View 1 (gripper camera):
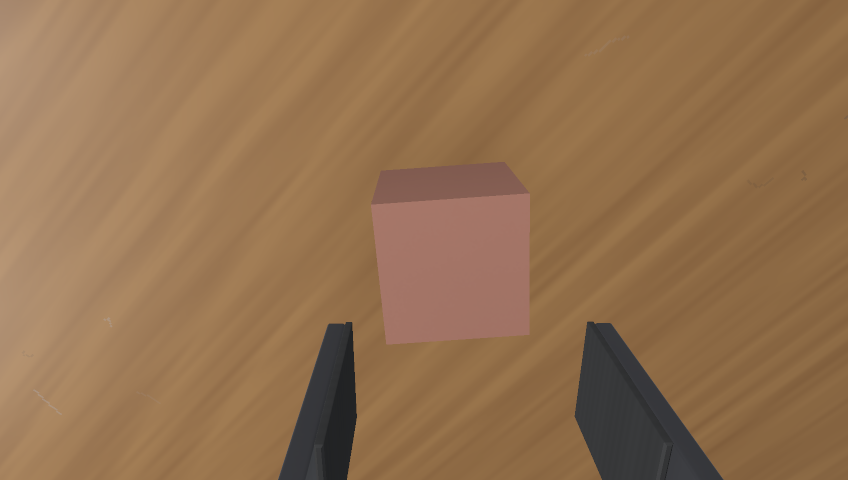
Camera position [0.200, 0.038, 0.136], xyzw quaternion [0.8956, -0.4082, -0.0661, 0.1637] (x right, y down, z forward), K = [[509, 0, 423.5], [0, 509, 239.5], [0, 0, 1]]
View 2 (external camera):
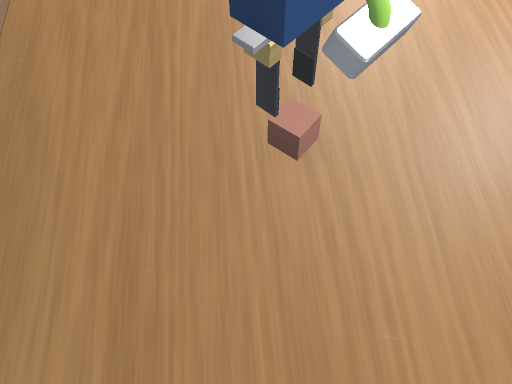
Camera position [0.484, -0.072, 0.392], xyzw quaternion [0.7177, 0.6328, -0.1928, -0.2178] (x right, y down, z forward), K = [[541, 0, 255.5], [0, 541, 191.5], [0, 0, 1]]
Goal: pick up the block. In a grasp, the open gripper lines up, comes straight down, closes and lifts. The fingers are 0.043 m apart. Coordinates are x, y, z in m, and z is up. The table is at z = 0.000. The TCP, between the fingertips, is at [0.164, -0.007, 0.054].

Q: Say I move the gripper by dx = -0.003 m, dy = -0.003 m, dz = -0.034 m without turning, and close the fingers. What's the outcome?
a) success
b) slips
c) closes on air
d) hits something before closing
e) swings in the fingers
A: a

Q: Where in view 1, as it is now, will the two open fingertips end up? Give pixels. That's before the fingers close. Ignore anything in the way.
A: [371, 305] and [538, 305]

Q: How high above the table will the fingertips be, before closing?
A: 0.019 m

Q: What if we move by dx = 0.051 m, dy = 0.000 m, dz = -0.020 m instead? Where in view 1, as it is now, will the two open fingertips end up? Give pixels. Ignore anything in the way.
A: [524, 149] and [736, 150]

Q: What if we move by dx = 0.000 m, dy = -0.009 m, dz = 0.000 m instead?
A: [392, 397] and [612, 396]
